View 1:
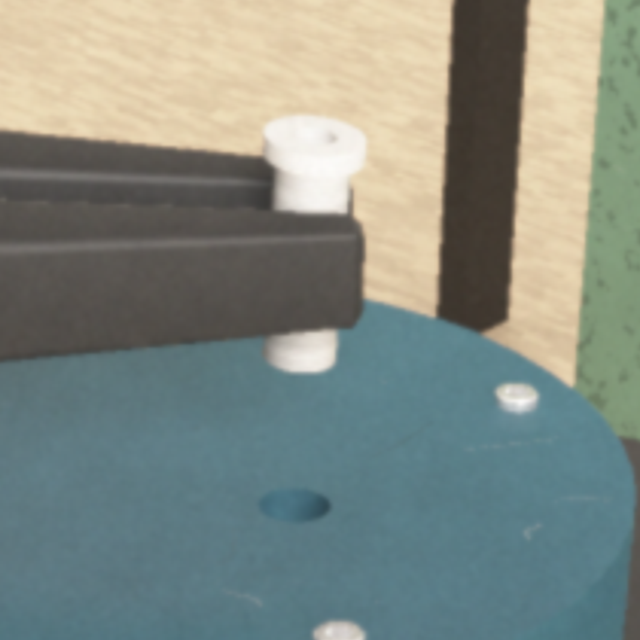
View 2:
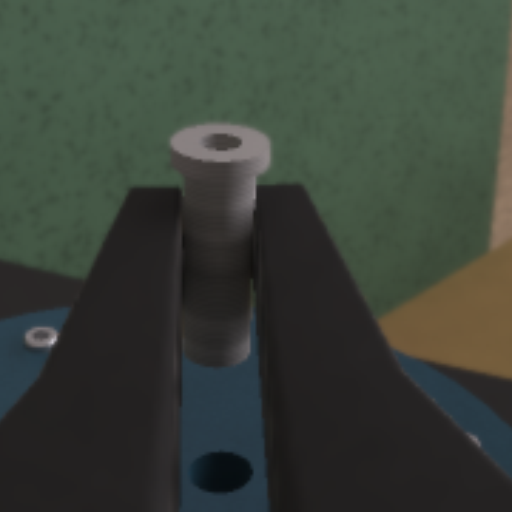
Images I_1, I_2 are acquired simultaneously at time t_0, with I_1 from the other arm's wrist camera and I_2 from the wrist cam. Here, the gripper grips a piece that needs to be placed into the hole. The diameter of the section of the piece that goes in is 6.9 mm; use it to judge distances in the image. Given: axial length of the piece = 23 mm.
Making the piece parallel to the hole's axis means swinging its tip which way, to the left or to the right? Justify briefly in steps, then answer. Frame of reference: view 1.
Tip at (298, 355)
20 mm back along its center line: (313, 164)
If it were straight, that would be at (303, 160)
The difference has a component of 9.8 px to the right
At about 10.97 px/mm, that's 9.8 / 10.97 = 0.9 mm
Its tail end leans asin(0.9 / 20) = 3° that way, so its tip points to the left
So: right

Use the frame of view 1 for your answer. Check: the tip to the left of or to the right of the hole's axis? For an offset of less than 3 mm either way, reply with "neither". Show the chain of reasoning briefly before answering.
Tip at (298, 355), hole at (294, 505)
Gap along the axis ≈ 16.4 mm
Pushed straight in, it lands at (295, 505)
Its miss has a component of 1.0 px to the right
Scale that way ≈ 10.23 px/mm
Offset = 1.0 / 10.23 = 0.1 mm
So: neither
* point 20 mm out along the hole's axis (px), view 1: (298, 321)
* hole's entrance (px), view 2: (220, 471)
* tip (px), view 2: (216, 349)
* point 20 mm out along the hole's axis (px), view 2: (215, 320)
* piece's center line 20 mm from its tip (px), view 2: (219, 169)
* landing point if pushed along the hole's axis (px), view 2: (220, 471)
